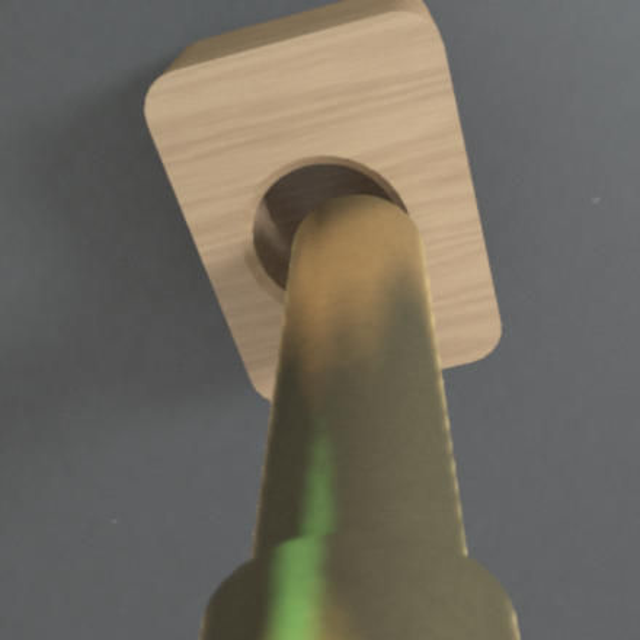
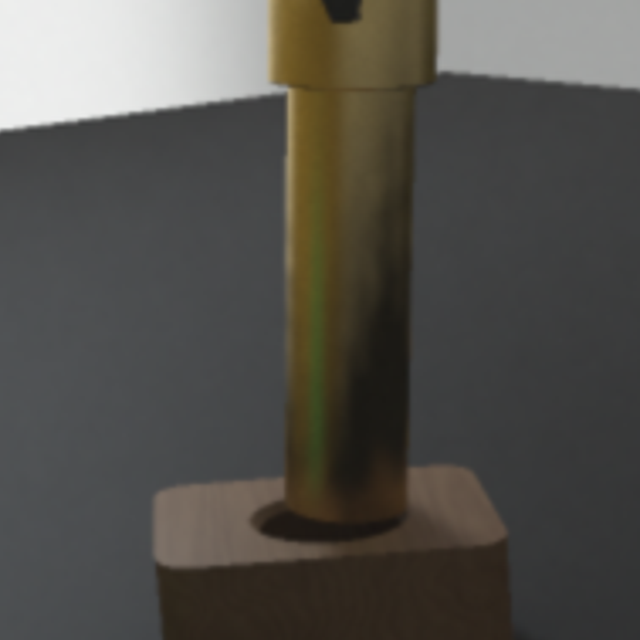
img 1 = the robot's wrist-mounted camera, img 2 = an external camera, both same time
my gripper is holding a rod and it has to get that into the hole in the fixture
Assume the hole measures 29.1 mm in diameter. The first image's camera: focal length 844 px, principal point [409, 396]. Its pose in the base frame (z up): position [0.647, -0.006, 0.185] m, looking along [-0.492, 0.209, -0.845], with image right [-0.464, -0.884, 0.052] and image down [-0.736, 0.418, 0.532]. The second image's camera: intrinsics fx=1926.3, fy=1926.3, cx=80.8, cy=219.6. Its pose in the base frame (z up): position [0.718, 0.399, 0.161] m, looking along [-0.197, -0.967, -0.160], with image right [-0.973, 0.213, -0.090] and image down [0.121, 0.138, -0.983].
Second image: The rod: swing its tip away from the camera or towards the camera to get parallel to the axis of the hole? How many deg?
towards, 0.8 degrees
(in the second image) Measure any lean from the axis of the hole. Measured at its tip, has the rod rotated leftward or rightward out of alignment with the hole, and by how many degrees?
Leftward, 4.6°
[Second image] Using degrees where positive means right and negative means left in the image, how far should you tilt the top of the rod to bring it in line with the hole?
-4.6°
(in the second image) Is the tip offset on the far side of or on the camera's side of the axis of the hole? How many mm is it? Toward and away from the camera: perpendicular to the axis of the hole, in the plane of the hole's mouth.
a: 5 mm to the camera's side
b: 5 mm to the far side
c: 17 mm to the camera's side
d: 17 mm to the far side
b
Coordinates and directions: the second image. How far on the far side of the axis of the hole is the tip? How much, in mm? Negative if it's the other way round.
5
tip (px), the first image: [358, 257]
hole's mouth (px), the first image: [327, 241]
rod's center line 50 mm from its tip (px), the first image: [359, 416]
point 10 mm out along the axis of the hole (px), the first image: [325, 261]
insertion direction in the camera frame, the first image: [-0.05, -0.53, 0.85]
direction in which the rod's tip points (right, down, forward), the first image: [-0.05, -0.60, 0.80]
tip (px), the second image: [345, 502]
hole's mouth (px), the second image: [328, 516]
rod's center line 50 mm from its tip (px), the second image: [348, 270]
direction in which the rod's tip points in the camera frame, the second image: [0.01, 0.98, 0.18]
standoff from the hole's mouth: 1 mm
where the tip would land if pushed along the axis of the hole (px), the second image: [346, 507]
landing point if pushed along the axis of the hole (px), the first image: [358, 254]
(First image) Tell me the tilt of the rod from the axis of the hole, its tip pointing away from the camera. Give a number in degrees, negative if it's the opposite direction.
-4.6
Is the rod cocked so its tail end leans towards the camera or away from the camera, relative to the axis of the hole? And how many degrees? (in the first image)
away, 4.6 degrees
